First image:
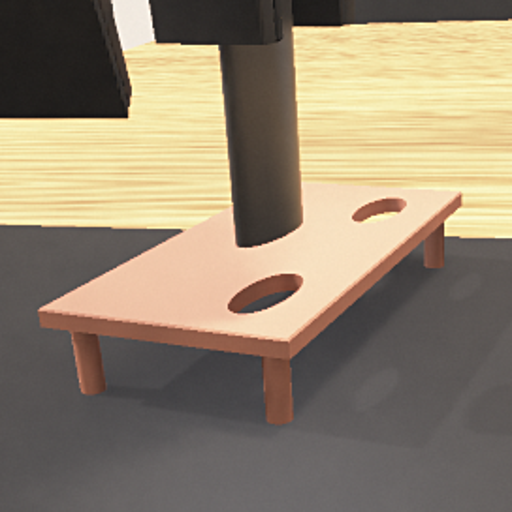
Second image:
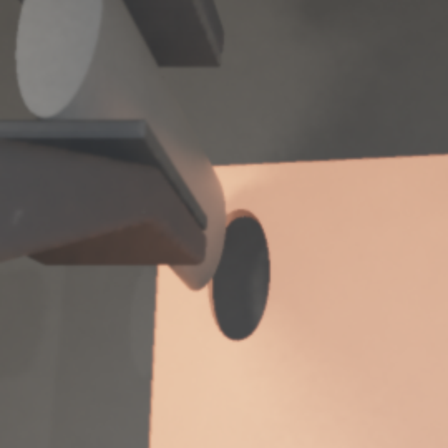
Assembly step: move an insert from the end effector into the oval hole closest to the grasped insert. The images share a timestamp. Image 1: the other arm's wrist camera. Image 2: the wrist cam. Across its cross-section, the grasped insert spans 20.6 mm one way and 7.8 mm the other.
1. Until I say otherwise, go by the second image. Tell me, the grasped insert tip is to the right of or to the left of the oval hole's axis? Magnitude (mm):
3.8 mm left
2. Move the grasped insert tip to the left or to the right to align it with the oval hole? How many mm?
3.8 mm right
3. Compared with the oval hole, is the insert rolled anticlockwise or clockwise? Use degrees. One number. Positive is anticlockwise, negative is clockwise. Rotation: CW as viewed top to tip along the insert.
-3
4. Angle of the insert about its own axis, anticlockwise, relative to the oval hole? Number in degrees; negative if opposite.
-3
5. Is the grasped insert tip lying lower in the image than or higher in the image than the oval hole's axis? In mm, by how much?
3.5 mm higher
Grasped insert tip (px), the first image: (270, 231)
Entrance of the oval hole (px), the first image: (266, 292)
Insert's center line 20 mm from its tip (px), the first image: (262, 116)
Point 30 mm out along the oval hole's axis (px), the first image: (254, 130)
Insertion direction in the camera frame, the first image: [0.04, 0.89, 0.45]
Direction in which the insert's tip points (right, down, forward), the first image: [0.04, 0.89, 0.45]
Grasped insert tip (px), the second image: (201, 228)
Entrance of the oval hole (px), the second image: (239, 273)
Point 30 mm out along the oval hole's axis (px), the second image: (199, 212)
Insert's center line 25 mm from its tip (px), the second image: (159, 166)
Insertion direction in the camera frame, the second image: [0.00, 0.35, 0.94]
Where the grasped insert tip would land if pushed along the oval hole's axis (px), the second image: (218, 253)
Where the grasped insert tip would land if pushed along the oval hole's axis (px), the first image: (275, 301)
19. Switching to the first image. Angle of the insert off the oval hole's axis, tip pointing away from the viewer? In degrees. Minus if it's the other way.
0
